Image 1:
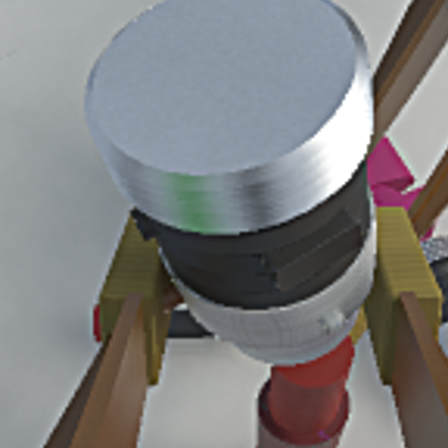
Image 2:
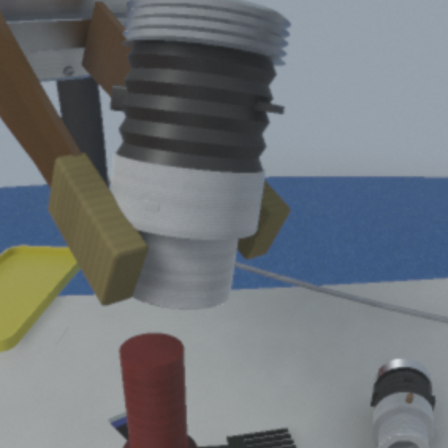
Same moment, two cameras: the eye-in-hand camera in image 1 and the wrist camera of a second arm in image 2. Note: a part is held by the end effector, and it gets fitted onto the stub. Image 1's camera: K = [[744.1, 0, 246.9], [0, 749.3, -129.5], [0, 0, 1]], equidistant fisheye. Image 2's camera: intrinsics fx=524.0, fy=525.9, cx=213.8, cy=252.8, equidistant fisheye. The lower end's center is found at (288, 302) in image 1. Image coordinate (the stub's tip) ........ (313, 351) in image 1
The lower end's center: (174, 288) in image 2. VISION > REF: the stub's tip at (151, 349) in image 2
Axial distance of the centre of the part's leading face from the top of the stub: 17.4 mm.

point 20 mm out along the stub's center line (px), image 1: (320, 312)
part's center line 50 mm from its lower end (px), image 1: (245, 150)
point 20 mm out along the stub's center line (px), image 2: (147, 280)
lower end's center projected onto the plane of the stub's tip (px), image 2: (177, 347)
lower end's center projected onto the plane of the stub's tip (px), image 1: (285, 336)
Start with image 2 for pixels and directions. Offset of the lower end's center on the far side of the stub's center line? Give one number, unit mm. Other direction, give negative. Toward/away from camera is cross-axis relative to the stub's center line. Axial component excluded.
0.0
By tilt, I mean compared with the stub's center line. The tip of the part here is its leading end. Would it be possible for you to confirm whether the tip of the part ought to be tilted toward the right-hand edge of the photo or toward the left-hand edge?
It ought to be tilted toward the right-hand edge.
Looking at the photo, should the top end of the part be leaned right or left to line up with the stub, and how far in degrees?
Left, 8°
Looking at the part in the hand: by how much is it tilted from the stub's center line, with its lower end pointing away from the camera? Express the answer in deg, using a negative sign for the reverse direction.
-5
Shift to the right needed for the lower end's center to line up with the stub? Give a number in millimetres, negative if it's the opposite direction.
-6.8
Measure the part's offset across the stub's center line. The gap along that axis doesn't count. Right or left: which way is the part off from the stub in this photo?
It's off to the right.
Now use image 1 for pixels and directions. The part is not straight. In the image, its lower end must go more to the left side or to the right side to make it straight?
left
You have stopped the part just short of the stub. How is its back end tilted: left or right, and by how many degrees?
Left, 9°
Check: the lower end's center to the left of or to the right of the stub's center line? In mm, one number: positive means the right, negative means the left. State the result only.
-6.2
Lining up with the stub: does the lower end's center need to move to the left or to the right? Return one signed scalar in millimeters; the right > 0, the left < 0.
6.2
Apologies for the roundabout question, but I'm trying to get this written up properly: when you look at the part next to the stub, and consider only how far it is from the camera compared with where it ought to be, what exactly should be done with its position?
Move it closer to the camera
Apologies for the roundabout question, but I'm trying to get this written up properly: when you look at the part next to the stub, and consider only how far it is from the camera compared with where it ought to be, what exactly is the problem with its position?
It's too far from the camera
